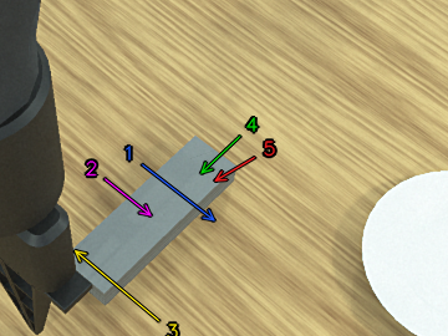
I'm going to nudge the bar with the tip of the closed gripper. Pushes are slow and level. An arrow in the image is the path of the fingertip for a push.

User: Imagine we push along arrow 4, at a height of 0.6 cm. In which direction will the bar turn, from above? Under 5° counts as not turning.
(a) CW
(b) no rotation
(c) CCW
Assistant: b
